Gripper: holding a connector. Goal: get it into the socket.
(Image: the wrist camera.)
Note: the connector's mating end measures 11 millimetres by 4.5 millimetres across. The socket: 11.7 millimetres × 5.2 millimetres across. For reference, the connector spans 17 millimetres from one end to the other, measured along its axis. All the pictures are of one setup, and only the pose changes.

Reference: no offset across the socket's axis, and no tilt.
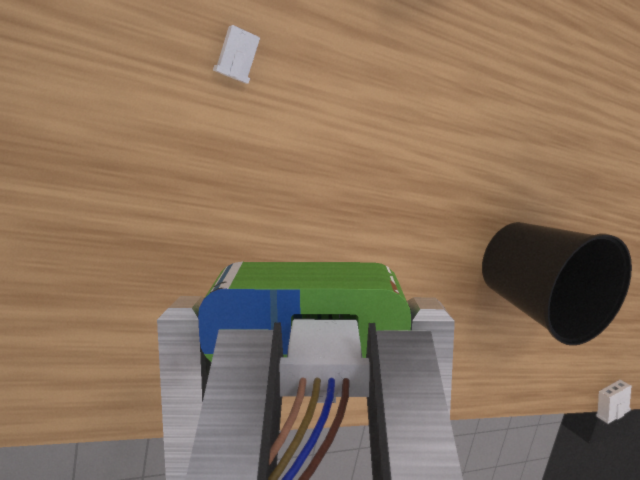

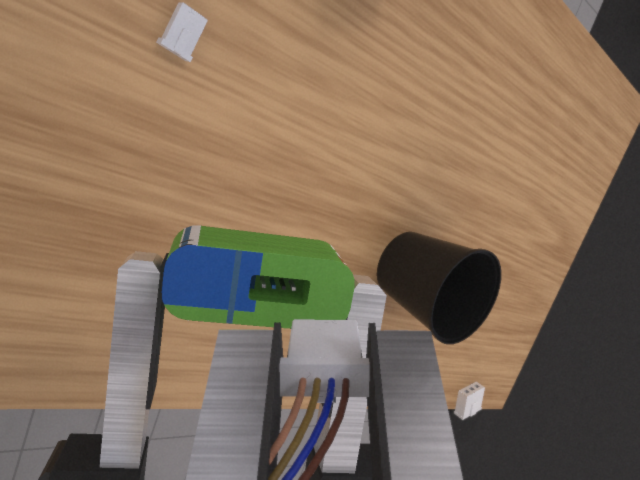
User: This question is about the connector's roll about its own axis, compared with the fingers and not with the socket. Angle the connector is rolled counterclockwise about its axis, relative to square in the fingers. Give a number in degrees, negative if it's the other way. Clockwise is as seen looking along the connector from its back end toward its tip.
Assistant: 0
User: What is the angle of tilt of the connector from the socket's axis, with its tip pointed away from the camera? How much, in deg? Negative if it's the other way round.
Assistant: +4
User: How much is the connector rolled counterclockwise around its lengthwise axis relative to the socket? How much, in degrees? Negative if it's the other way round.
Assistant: +9
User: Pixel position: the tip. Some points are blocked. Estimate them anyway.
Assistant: (324, 331)

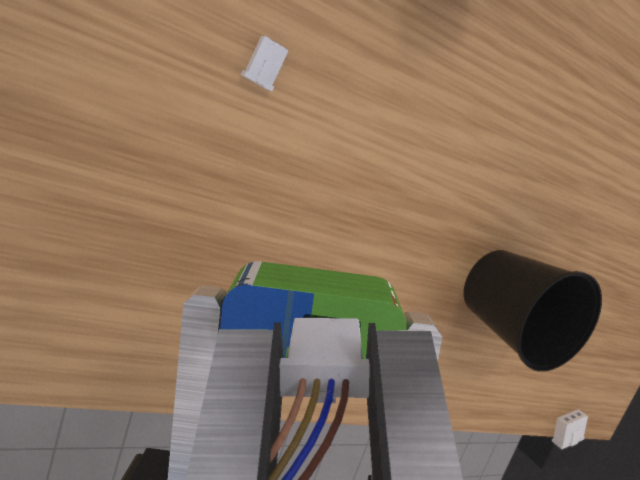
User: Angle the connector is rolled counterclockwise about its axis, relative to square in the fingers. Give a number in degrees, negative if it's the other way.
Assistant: 0
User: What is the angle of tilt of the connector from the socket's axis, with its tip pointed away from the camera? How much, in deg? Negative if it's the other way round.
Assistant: -2
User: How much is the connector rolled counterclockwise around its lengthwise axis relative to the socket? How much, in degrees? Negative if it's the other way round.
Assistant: +7
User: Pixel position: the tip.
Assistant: (326, 329)
